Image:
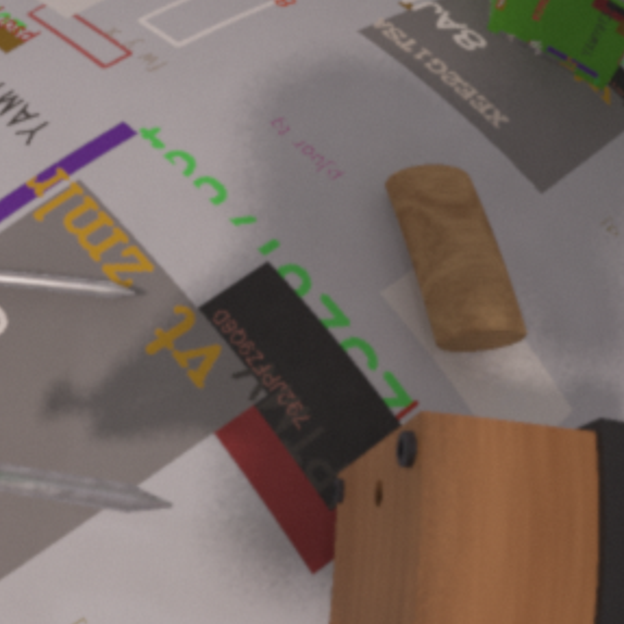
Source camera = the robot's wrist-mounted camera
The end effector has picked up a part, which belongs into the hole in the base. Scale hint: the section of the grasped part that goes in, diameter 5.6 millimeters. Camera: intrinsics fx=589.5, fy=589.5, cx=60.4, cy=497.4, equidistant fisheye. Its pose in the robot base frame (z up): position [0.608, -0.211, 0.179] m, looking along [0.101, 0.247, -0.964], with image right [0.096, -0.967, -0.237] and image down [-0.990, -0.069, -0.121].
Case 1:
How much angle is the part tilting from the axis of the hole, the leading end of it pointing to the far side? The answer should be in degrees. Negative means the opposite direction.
+1.1
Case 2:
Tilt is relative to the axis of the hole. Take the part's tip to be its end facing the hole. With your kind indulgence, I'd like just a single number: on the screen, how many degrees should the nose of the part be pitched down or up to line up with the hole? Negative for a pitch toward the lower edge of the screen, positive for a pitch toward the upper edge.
+5.6°
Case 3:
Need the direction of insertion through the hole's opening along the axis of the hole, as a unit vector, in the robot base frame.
[0.00, -1.00, 0.00]
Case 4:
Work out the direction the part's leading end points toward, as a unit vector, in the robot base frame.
[-0.09, -1.00, -0.03]
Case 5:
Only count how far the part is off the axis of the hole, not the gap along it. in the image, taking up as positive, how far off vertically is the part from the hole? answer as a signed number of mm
-5.4 mm
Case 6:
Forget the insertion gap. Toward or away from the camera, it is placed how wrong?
Too much toward the camera
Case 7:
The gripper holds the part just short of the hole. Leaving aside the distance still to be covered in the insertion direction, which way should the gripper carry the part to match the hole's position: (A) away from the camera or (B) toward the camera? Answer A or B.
A
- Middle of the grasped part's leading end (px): x=172, y=505
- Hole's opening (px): x=378, y=493
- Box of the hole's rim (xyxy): [374, 478, 383, 507]
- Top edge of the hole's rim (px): x=379, y=478
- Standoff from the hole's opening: 42.5 mm
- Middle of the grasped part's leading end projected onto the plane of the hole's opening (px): x=386, y=521
